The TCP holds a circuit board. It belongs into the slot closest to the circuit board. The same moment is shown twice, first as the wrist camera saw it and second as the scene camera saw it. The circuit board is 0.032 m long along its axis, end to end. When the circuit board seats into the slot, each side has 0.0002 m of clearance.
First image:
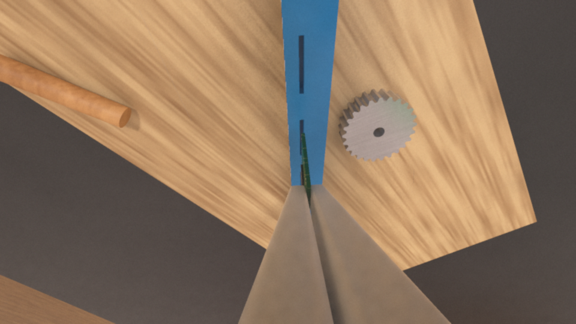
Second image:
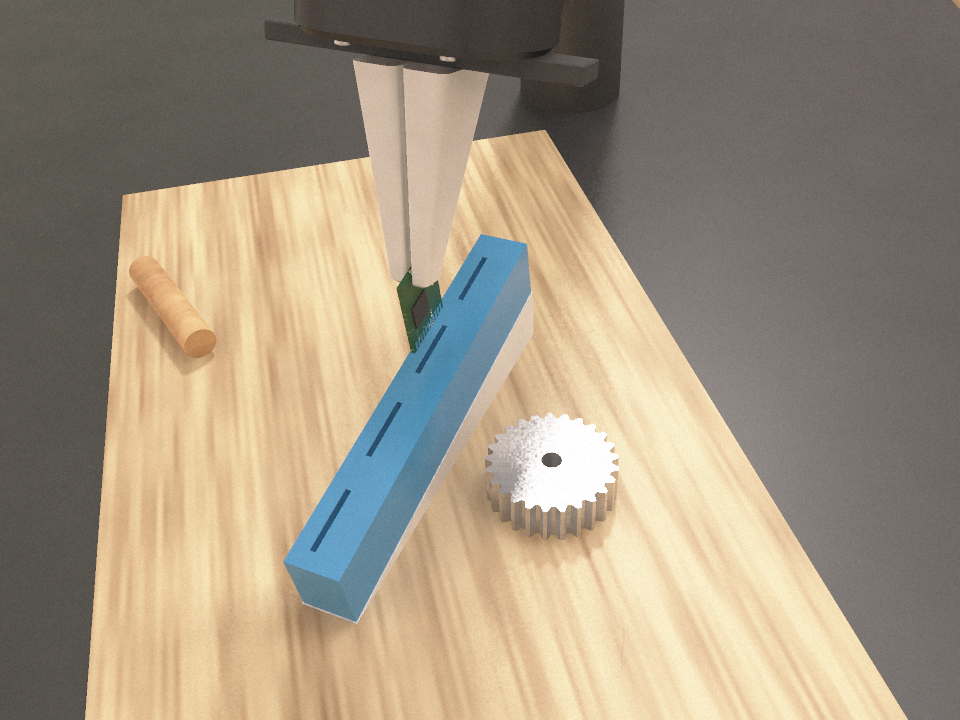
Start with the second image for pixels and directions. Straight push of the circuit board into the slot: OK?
Yes. It's lined up and straight, so guide it straight in.
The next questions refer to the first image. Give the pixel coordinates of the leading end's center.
(303, 151)
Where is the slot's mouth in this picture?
(301, 138)
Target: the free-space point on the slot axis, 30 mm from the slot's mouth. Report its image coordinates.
(306, 181)
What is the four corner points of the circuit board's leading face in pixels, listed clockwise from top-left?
(301, 132), (304, 132), (304, 167), (301, 167)
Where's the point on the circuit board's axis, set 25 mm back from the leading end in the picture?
(307, 190)
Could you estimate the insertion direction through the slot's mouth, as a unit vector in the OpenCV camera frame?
[-0.02, -0.70, 0.71]
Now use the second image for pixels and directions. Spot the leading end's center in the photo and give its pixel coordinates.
(427, 329)
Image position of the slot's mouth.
(431, 348)
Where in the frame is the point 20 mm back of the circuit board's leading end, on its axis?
(419, 290)
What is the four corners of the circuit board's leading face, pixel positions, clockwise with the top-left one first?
(439, 306), (443, 307), (415, 354), (411, 353)
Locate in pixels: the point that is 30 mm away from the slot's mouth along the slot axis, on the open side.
(419, 290)
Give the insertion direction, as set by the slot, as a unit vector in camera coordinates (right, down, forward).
[0.10, 0.65, 0.75]
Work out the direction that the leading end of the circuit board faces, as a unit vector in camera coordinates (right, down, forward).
[0.10, 0.65, 0.75]
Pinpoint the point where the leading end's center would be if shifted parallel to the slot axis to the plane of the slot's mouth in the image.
(431, 348)
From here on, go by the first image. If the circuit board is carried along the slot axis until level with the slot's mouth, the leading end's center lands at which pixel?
(301, 138)
